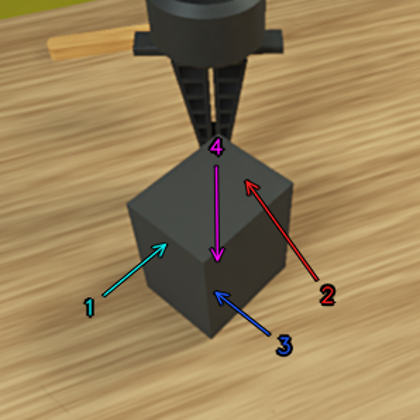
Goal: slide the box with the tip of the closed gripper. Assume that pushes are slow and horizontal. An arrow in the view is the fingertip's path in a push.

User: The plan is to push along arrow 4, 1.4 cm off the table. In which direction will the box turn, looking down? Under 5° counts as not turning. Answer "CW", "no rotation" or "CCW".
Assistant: CW
